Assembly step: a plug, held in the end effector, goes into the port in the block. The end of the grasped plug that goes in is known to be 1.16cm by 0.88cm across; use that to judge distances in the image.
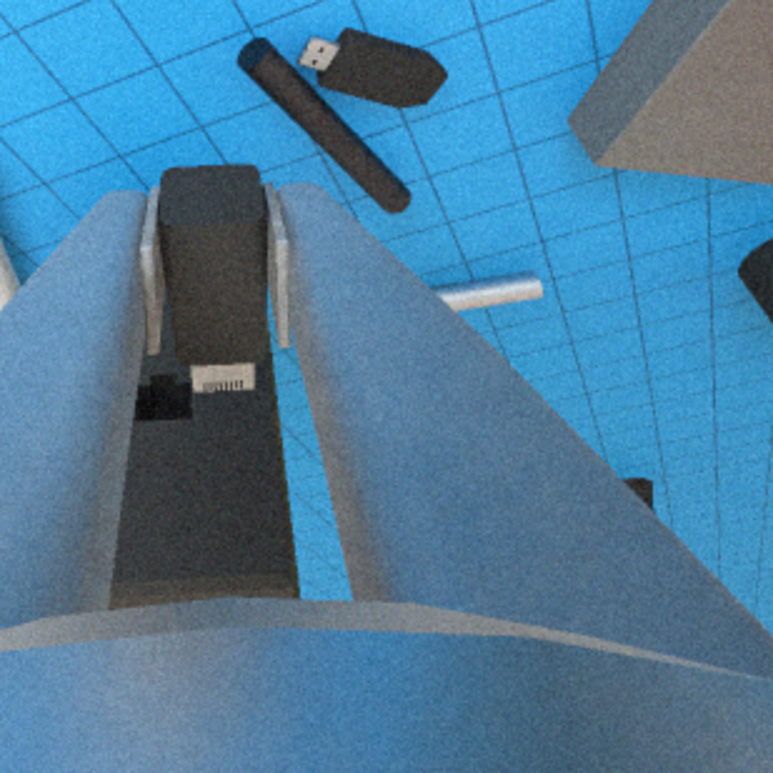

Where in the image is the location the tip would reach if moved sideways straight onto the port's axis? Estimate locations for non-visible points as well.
x=157, y=367

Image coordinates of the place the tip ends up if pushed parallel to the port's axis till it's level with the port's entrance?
x=224, y=408

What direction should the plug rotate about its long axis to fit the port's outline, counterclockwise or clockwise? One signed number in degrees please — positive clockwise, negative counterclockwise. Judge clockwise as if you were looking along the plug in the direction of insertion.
-1

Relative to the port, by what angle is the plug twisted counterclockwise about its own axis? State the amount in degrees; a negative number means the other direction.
-1

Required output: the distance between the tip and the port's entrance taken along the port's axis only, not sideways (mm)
15

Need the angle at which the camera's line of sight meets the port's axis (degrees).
24

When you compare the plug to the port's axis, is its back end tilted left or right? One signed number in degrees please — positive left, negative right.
1

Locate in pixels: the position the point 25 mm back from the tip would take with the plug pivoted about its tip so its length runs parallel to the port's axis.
x=220, y=305

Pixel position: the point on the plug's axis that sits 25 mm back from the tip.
x=218, y=306

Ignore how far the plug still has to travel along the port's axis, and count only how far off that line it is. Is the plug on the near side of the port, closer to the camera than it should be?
Yes

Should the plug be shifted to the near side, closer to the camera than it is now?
No

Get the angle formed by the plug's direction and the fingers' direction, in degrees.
61

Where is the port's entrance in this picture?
x=162, y=402

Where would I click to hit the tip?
x=222, y=373
